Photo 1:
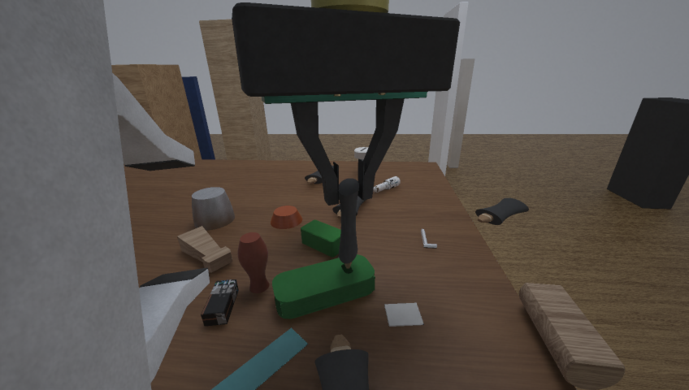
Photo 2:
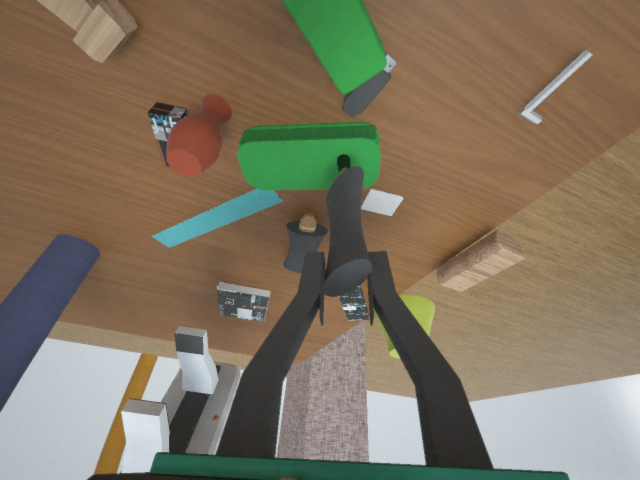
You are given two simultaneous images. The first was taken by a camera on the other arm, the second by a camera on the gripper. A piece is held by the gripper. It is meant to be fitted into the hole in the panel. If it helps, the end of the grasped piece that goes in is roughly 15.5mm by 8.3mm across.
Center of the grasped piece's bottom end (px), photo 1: (348, 266)
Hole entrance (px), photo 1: (347, 268)
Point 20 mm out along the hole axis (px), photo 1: (346, 251)
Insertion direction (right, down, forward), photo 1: [0.02, 0.91, 0.41]
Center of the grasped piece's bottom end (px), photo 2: (343, 171)
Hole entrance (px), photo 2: (343, 164)
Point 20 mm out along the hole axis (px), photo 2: (343, 183)
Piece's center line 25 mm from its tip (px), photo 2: (344, 196)
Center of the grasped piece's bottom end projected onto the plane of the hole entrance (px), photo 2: (344, 167)
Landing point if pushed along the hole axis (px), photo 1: (348, 269)

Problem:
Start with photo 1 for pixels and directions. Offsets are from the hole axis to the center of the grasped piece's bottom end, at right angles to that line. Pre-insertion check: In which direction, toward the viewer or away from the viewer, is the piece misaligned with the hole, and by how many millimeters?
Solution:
Toward the viewer, 2.4 mm

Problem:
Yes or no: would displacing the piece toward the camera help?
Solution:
No

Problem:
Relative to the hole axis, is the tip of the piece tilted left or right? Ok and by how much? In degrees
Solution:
1 deg left

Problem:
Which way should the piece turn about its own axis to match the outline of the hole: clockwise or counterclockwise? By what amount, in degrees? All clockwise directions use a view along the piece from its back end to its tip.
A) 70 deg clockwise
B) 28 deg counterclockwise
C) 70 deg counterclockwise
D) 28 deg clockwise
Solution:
B

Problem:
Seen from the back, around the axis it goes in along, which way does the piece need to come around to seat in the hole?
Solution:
Counterclockwise

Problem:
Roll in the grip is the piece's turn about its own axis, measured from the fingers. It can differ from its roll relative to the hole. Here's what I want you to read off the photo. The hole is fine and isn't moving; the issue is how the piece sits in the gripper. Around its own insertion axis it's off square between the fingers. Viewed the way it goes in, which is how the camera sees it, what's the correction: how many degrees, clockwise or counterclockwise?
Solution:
28 degrees counterclockwise
